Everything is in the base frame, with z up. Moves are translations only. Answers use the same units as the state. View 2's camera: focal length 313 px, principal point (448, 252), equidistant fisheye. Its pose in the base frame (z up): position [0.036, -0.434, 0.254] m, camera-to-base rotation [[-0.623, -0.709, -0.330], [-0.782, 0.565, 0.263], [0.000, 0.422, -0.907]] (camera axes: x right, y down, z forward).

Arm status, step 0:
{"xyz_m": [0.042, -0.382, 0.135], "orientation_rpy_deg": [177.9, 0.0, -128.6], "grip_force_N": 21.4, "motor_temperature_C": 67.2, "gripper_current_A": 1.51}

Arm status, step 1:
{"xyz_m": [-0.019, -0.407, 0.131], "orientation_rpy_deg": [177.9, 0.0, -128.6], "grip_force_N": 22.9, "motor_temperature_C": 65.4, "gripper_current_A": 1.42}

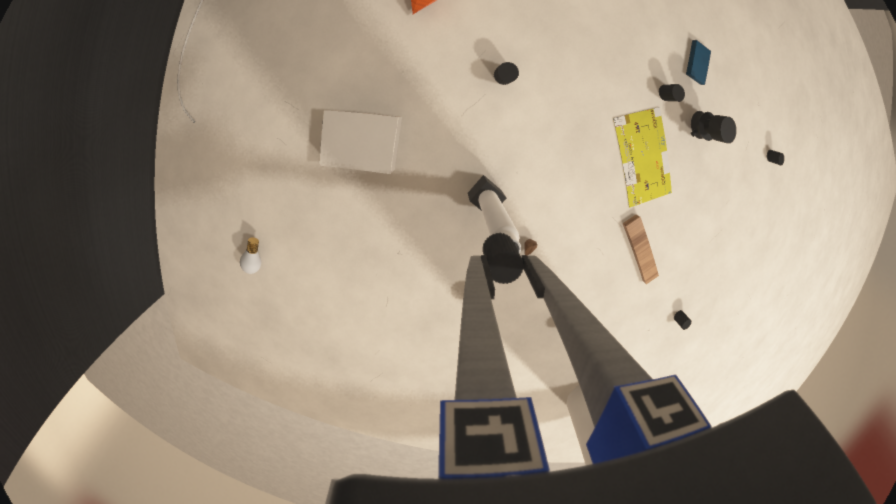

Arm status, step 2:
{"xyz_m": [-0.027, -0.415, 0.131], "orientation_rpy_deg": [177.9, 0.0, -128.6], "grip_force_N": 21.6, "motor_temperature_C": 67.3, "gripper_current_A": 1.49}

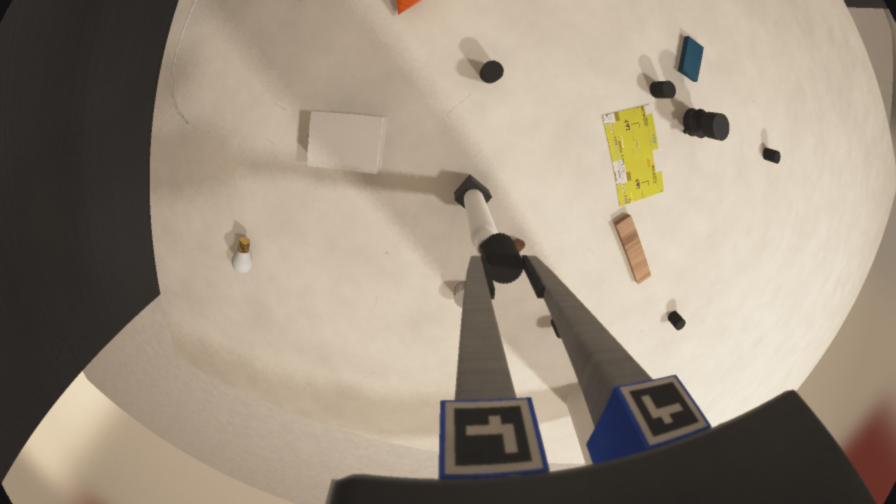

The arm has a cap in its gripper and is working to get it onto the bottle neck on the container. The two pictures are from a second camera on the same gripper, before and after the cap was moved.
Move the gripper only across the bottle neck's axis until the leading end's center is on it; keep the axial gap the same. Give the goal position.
[-0.024, -0.411, 0.131]
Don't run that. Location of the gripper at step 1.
[-0.019, -0.407, 0.131]
